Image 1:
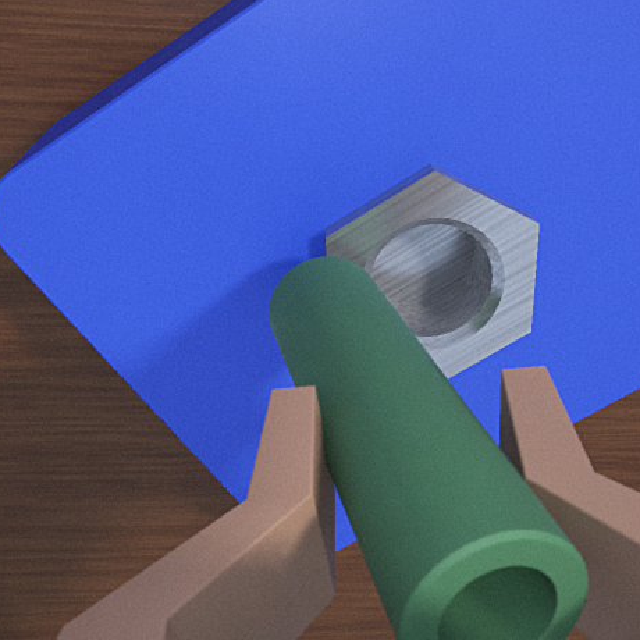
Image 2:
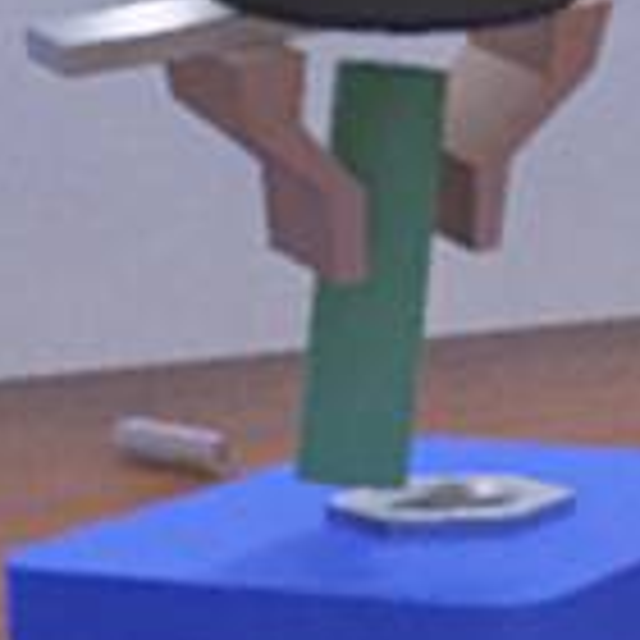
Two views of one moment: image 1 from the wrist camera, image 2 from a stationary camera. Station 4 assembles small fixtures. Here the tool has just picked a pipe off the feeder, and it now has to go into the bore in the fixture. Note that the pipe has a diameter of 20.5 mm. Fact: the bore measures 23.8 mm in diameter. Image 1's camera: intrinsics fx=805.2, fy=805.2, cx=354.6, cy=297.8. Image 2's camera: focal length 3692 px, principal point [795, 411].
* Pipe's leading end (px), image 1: [324, 308]
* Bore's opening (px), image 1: [432, 286]
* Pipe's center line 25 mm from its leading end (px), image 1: [361, 374]
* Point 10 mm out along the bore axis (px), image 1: [442, 311]
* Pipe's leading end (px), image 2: [350, 485]
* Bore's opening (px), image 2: [450, 496]
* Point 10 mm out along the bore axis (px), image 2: [448, 442]
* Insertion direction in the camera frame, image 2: [0.02, 0.99, 0.17]
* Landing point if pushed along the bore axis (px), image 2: [351, 511]
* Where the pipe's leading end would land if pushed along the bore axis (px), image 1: [322, 297]

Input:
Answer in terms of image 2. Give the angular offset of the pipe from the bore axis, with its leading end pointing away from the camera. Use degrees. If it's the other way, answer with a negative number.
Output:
-6.9

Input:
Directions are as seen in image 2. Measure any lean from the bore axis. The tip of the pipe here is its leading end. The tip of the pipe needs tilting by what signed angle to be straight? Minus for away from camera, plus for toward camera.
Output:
-6.9°

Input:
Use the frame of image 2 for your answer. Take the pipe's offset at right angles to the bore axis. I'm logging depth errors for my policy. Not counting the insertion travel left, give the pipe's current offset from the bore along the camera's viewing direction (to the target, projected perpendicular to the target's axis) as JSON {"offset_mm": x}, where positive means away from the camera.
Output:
{"offset_mm": -10.7}

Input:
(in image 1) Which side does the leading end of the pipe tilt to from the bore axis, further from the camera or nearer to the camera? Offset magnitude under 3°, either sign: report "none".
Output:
none
